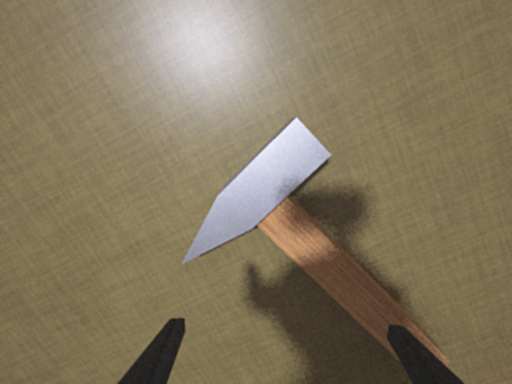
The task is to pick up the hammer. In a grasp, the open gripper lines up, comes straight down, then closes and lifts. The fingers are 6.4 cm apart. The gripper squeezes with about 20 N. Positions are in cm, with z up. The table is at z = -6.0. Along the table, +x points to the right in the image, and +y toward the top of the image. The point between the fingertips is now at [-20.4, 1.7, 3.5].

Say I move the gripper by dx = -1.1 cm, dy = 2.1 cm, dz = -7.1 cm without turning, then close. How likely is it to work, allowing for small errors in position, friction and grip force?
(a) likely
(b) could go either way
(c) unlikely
b

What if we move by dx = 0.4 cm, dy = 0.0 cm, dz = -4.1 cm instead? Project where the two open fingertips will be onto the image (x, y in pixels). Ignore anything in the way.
[217, 262] and [357, 266]

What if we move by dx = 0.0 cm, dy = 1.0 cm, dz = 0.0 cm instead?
[182, 297] and [389, 303]

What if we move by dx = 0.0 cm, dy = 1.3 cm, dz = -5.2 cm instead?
[211, 227] and [343, 231]

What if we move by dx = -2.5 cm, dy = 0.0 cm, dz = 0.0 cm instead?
[108, 323] and [308, 329]

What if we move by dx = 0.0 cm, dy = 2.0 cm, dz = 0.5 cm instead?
[177, 276] and [401, 283]
